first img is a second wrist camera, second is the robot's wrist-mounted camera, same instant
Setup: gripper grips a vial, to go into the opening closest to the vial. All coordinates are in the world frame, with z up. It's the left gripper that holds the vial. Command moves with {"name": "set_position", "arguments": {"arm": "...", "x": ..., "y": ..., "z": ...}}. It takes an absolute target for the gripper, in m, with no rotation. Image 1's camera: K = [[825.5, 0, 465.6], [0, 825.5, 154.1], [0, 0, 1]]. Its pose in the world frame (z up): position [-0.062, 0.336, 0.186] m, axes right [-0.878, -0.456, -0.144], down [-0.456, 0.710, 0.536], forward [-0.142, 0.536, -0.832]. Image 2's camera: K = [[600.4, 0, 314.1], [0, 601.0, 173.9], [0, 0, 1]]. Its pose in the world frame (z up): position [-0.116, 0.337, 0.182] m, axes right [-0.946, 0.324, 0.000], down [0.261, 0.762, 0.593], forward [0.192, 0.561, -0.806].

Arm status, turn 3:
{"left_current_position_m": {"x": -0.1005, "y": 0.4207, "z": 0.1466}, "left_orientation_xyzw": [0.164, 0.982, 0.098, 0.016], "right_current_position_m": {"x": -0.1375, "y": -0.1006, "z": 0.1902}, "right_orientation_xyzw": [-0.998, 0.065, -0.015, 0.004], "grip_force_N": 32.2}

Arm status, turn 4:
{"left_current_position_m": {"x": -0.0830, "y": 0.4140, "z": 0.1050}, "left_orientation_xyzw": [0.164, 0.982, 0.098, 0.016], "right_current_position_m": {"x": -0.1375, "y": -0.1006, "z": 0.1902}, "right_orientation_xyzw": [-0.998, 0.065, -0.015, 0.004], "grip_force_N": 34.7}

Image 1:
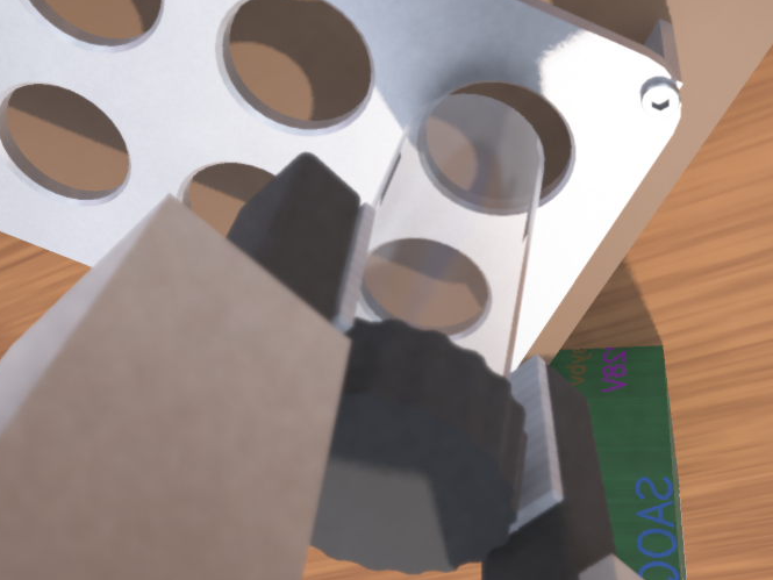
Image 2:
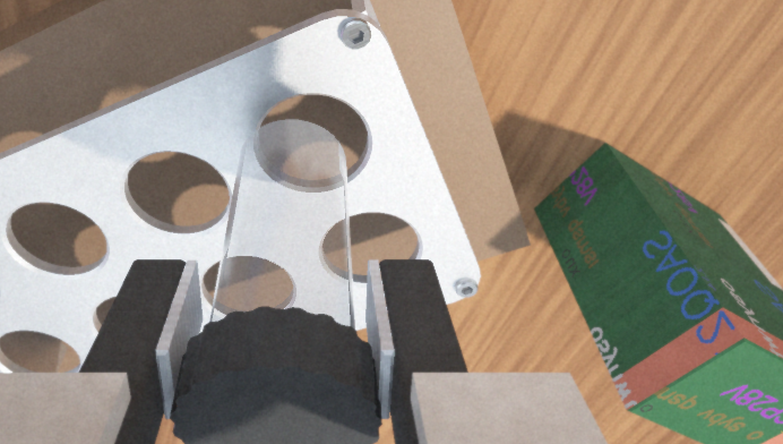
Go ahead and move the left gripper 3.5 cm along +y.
{"name": "set_position", "arguments": {"arm": "left", "x": -0.0830, "y": 0.4490, "z": 0.1050}}
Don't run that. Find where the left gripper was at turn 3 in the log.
{"x": -0.1005, "y": 0.4207, "z": 0.1466}
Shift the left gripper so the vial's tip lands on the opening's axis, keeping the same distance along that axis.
{"name": "set_position", "arguments": {"arm": "left", "x": -0.0876, "y": 0.4154, "z": 0.1050}}
